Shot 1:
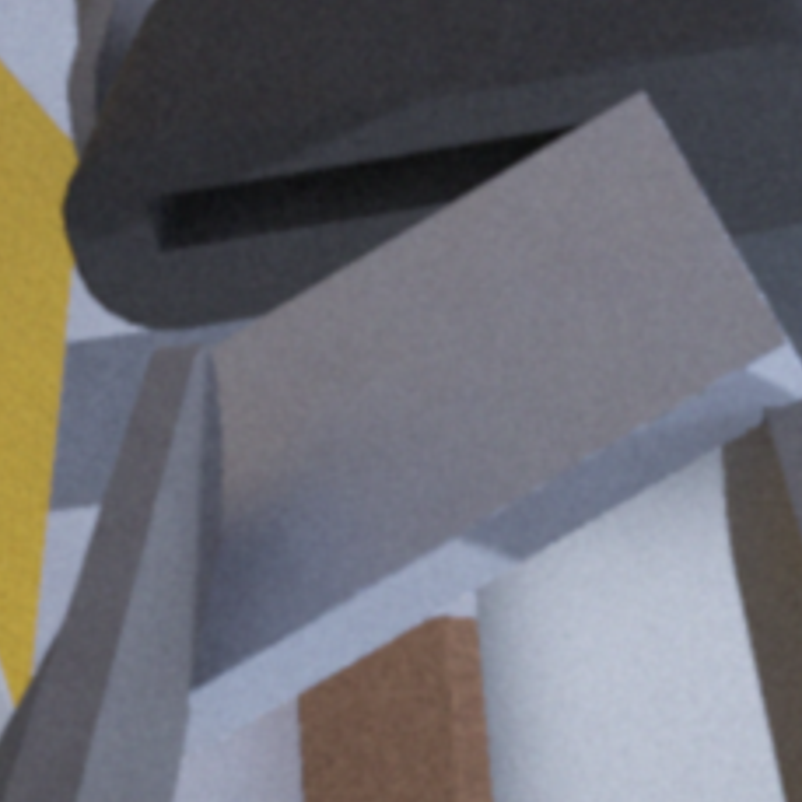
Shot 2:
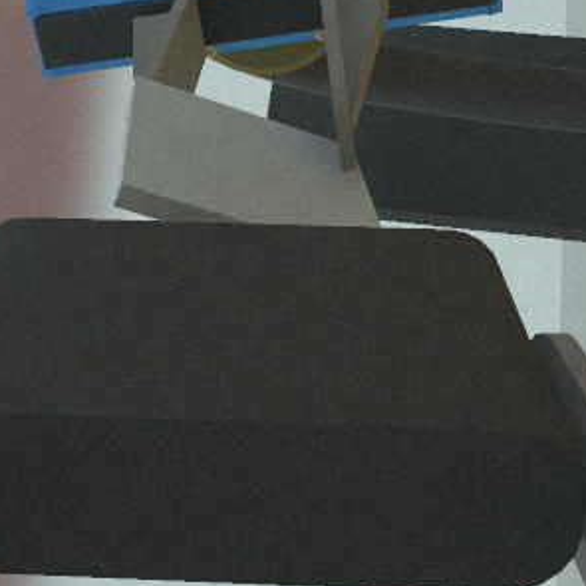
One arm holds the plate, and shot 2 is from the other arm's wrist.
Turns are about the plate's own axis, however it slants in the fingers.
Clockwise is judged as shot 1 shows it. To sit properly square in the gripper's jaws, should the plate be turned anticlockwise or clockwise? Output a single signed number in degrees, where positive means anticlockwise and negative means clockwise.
-30

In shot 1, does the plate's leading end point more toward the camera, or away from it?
away

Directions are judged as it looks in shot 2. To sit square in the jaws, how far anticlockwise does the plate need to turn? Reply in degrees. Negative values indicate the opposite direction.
30
